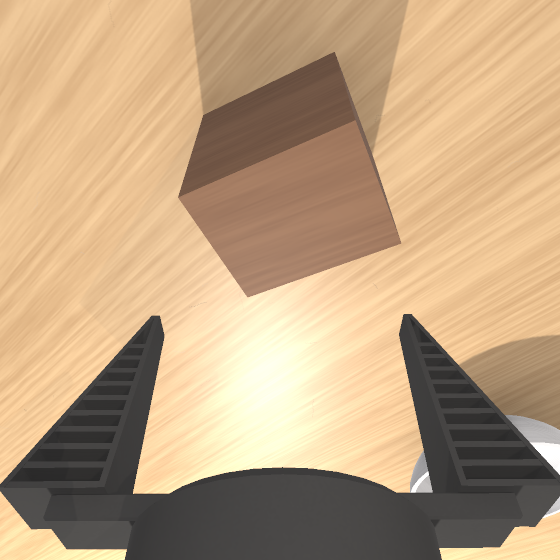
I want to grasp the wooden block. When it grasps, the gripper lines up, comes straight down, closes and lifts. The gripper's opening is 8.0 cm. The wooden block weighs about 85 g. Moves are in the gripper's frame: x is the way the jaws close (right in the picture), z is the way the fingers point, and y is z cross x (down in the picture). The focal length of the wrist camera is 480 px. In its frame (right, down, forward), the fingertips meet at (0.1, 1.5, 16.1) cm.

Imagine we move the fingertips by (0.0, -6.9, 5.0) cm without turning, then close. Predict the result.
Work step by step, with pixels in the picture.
Open fingertips: (156, 64) and (405, 62)
Their height above the table: 1.8 cm
Way in: clear.
The fingers overlap it by 4.2 cm from their tips.
They meet a corner or a slope.
That's too steep for friction to hold.
Answer: It slips out of the fingers as they lift.
